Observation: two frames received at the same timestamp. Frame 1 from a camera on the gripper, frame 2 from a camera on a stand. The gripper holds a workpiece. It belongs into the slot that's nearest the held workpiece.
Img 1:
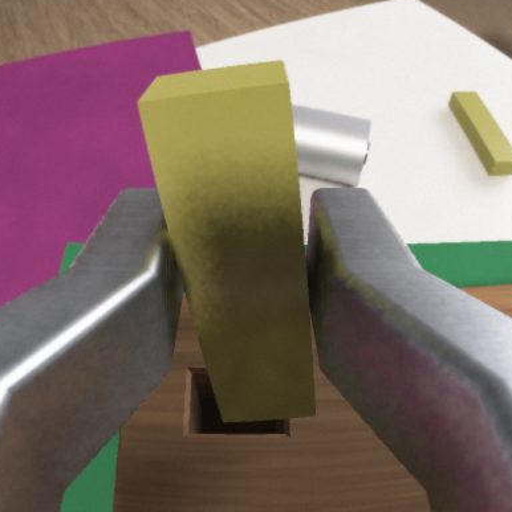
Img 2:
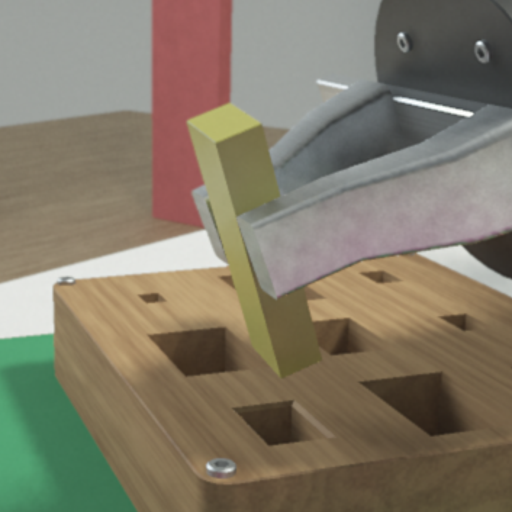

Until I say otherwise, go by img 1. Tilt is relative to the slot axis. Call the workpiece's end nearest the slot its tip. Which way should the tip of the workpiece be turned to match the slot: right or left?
Left
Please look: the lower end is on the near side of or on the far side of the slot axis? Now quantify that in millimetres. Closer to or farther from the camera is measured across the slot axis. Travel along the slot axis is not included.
Near side, 3.3 mm
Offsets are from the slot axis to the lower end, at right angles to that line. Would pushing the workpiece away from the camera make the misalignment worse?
No
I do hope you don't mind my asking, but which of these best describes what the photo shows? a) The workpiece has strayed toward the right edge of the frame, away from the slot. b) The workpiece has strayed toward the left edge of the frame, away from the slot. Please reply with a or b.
a
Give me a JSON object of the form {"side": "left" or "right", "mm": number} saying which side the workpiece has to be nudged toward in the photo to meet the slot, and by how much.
{"side": "left", "mm": 6.9}
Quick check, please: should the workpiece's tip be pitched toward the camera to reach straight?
No
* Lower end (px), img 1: [269, 398]
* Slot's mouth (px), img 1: [236, 402]
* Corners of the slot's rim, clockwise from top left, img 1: [191, 371], [283, 372], [285, 432], [187, 432]
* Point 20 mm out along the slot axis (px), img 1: [235, 373]
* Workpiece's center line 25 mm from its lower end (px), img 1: [253, 309]
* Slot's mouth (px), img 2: [282, 421]
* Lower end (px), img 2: [286, 353]
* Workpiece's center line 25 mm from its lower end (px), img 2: [263, 269]
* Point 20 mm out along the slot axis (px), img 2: [284, 345]
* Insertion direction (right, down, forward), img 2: [0.00, 0.96, 0.29]
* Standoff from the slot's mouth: 15.1 mm
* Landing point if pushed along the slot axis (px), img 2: [284, 409]
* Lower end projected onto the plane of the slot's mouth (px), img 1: [266, 416]
